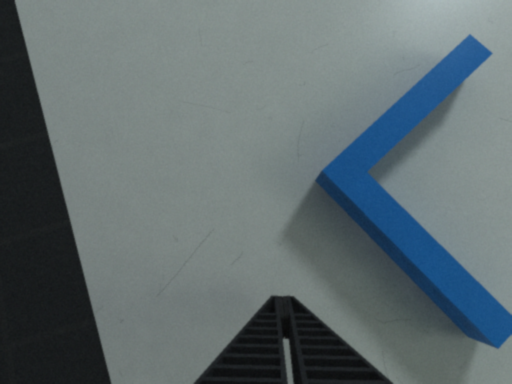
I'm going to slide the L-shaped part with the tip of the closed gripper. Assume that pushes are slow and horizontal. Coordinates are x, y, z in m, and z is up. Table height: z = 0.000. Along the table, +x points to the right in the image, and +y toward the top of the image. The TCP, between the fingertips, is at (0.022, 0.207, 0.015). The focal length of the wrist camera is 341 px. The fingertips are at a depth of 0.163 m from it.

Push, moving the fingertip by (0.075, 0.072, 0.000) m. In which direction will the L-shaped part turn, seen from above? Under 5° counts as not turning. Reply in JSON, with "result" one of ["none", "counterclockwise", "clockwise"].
{"result": "none"}

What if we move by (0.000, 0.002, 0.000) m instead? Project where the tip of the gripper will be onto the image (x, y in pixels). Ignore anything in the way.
(282, 300)
